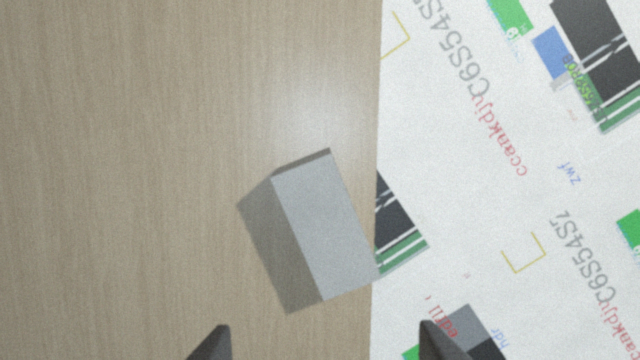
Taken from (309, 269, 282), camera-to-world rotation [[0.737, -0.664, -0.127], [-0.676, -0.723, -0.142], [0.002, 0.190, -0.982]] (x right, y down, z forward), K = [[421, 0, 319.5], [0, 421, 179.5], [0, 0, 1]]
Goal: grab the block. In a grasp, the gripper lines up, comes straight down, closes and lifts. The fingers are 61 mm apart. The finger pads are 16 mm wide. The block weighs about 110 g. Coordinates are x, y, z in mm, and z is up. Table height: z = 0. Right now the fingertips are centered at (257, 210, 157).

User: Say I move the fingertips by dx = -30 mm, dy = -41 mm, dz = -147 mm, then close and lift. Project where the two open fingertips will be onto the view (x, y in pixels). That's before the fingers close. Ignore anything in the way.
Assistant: (286, 289) and (374, 286)

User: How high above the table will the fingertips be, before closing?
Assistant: 9 mm

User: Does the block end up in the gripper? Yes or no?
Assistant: No

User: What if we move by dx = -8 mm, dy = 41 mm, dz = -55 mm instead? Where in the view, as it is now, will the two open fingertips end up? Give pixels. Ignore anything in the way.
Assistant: (178, 222) and (316, 218)
